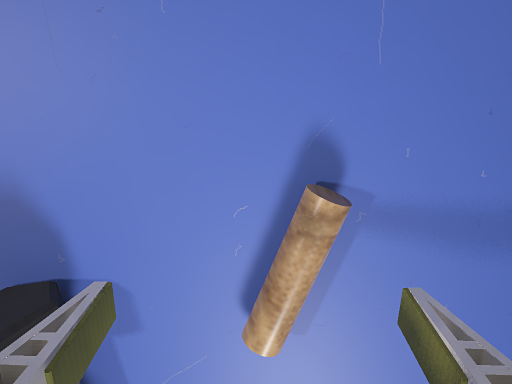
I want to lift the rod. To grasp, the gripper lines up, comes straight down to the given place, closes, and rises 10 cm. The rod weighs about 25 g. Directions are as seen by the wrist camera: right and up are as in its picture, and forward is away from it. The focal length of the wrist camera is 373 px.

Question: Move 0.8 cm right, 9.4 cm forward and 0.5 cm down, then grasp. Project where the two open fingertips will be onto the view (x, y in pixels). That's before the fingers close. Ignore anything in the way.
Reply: [194, 258] and [346, 261]

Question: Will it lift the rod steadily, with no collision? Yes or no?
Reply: Yes

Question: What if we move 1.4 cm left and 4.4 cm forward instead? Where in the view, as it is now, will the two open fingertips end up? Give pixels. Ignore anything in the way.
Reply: [121, 268] and [323, 272]

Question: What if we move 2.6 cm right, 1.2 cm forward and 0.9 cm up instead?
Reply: [209, 261] and [465, 266]
